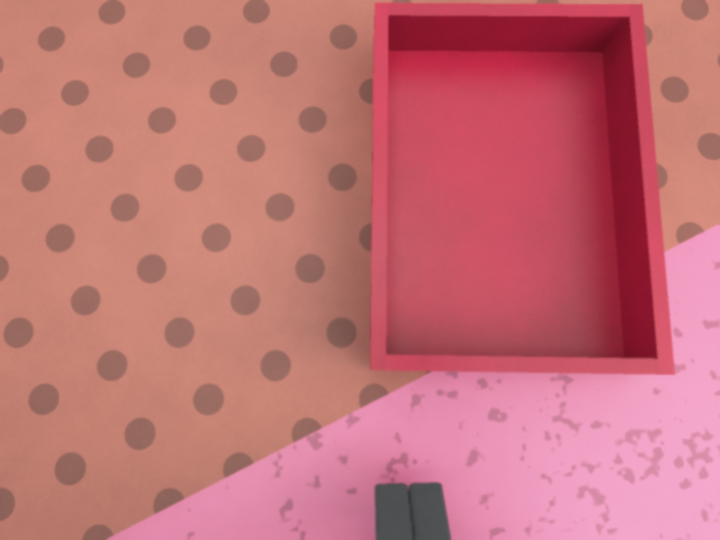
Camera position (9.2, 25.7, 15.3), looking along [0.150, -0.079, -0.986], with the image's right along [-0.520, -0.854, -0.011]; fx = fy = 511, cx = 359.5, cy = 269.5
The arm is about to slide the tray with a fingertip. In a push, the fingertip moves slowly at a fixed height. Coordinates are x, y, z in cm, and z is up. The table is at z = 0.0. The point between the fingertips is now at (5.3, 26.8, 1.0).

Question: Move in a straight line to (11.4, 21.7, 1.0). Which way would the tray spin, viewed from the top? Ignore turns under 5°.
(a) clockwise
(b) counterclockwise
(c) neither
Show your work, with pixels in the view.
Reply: The push goes from (407, 508) to (445, 221).
In the view, it goes mostly up.
The center of mass is at (501, 192). Projected to the push's height, it's at (504, 188).
The push's line passes left of the center of mass.
Pushing up, left of the center of mass, turns it clockwise.
Answer: a
